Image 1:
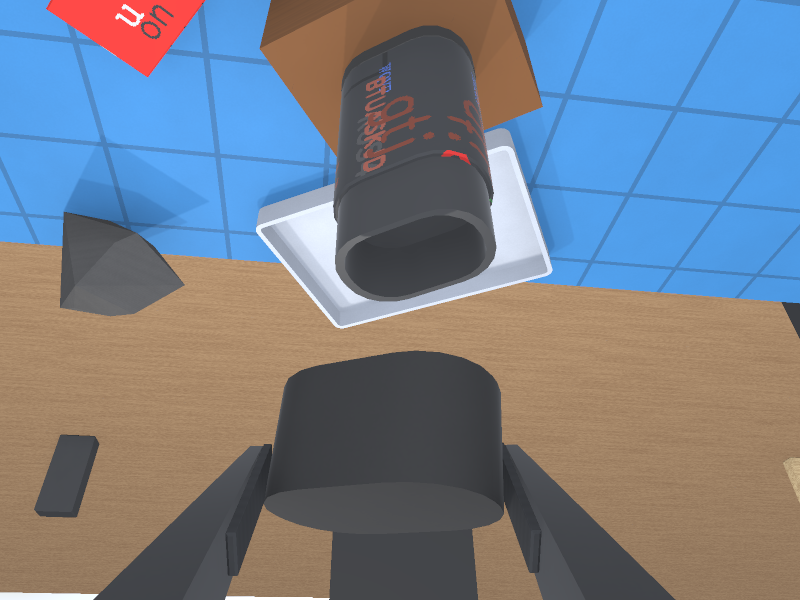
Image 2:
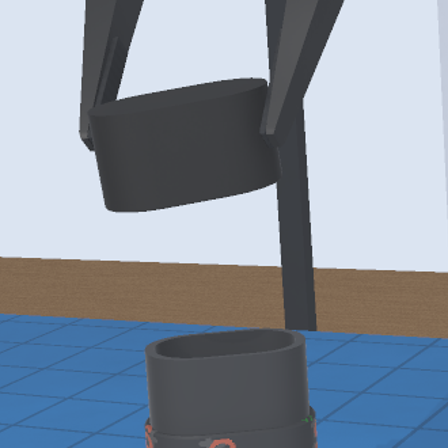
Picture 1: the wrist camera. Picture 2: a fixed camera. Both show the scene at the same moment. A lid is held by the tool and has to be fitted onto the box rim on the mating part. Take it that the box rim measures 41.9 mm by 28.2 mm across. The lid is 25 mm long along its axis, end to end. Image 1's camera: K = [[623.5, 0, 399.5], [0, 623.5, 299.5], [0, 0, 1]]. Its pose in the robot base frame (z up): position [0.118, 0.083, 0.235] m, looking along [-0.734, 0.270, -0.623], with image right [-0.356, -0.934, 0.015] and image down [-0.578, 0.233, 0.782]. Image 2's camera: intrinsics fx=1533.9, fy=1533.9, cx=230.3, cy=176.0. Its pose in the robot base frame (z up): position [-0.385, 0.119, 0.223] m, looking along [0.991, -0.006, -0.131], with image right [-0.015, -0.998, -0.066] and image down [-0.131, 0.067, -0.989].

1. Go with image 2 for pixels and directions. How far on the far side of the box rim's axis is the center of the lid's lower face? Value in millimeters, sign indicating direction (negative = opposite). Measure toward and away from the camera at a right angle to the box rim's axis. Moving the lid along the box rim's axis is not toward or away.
3.9

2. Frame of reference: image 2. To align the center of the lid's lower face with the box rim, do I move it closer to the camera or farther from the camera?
closer

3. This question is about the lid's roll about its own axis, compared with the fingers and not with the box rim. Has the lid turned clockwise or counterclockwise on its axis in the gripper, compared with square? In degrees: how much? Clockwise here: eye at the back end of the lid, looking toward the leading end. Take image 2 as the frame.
counterclockwise, 26°

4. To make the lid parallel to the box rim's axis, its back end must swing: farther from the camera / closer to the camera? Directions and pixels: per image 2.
farther

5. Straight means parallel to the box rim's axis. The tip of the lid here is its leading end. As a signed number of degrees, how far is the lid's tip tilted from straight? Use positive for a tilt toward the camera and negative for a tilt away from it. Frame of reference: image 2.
-3°

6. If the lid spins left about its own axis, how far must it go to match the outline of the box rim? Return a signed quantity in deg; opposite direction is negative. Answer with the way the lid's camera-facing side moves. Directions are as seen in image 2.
-1

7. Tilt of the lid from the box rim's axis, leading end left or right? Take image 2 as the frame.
right

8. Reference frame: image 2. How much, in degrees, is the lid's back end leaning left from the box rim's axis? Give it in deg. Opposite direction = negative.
6
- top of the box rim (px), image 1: x=414, y=259
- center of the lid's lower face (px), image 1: x=390, y=392
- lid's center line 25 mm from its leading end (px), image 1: x=381, y=511
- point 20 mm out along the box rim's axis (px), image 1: x=417, y=321
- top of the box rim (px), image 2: x=225, y=343
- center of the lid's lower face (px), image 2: x=193, y=190
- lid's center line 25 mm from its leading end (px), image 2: x=177, y=96
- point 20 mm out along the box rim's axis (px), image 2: x=219, y=268
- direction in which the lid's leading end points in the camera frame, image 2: [0.17, 0.97, 0.19]
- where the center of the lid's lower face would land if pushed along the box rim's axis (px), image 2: x=204, y=341
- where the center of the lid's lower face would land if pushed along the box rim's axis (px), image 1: x=389, y=255
